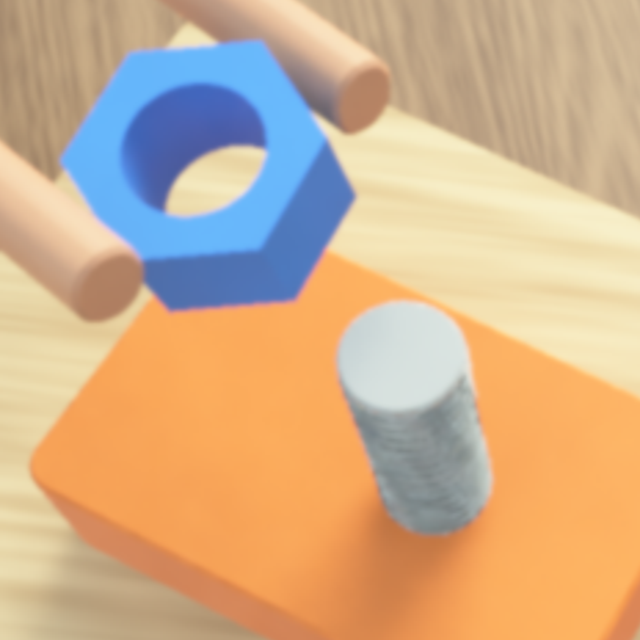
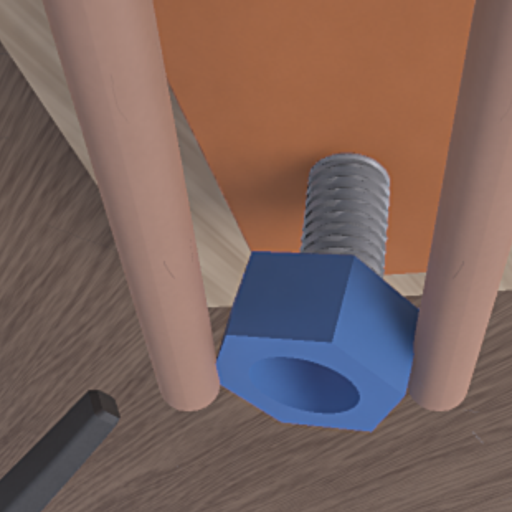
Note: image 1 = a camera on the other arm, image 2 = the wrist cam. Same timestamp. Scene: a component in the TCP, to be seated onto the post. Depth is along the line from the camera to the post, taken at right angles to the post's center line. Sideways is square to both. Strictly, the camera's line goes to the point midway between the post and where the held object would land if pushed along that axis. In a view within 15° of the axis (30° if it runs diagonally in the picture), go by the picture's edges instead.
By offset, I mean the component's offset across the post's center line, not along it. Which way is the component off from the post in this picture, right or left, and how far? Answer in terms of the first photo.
Left, 12.7 mm
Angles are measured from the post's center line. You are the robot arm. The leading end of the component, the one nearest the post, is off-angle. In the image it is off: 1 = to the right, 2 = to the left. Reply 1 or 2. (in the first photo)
1
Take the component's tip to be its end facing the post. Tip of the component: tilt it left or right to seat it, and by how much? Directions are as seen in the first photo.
Left by 7°
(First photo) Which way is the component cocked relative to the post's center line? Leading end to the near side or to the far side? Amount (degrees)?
Far side, 5°
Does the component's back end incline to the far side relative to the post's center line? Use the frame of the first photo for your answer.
No
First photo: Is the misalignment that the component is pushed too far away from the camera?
Yes
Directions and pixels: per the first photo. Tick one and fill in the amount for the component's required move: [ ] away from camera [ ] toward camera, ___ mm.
Toward camera, 21.6 mm
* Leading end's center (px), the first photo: (234, 208)
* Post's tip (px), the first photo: (400, 355)
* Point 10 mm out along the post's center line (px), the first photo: (388, 310)
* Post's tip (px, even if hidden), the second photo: (333, 351)
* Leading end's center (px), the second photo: (325, 305)
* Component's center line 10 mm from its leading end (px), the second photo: (309, 364)
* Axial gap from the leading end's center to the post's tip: 6.7 mm
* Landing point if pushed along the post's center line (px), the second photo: (329, 267)
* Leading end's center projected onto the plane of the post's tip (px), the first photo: (247, 241)
